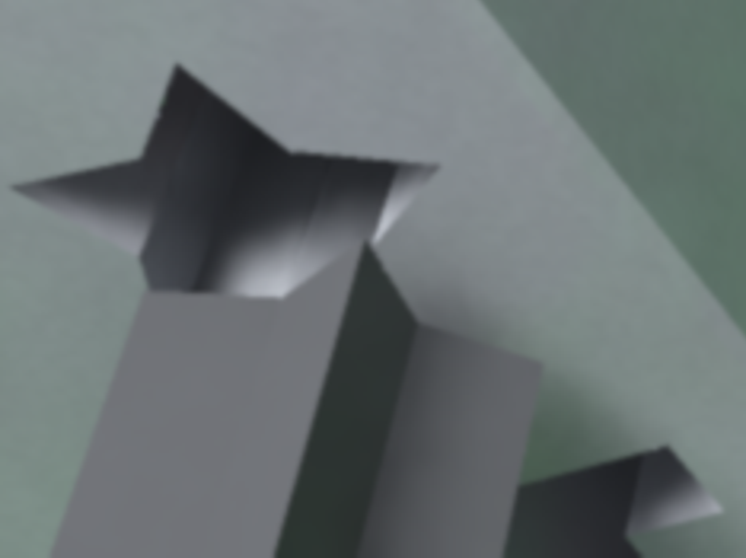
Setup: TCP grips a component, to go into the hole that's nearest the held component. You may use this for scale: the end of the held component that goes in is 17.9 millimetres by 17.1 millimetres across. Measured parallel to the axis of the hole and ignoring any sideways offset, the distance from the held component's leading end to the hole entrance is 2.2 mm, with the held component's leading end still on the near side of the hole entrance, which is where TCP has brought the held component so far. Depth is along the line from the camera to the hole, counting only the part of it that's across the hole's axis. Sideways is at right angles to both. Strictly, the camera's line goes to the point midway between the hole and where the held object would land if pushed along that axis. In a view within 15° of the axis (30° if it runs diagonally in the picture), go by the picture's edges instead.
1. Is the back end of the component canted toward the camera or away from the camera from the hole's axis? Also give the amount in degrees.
Away, 0.9°
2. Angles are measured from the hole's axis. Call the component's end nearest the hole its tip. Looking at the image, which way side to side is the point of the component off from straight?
Left
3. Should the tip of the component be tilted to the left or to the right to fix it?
The tip should be tilted to the right.
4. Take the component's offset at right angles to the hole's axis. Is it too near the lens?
No
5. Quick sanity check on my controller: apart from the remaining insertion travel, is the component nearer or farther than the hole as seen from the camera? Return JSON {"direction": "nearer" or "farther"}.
{"direction": "farther"}
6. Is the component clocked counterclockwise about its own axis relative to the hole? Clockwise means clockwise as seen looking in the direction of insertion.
No
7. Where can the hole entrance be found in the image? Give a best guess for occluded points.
x=244, y=225
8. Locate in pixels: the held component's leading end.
x=338, y=365
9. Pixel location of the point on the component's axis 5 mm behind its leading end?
x=312, y=457
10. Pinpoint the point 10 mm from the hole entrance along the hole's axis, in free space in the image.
x=177, y=404
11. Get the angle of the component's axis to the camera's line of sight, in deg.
54.0°
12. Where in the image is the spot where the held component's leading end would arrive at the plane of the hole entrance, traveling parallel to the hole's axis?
x=351, y=328
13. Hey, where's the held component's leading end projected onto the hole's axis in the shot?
x=230, y=261
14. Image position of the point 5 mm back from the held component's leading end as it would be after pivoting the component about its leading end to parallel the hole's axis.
x=309, y=455
